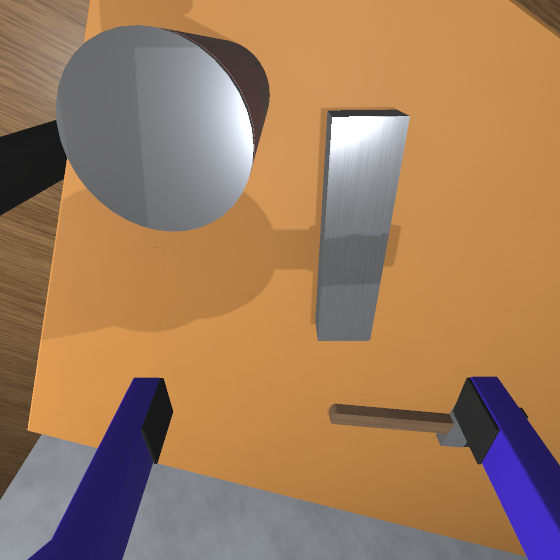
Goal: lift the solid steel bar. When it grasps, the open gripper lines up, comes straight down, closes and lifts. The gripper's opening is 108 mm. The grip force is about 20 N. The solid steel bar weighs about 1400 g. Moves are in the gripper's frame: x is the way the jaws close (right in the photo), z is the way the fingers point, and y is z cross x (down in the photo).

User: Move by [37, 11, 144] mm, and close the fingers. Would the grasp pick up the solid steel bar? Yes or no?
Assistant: Yes

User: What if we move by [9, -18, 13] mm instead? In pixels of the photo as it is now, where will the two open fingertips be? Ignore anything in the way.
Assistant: [194, 336] and [482, 335]

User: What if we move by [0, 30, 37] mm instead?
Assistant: [200, 373] and [412, 372]
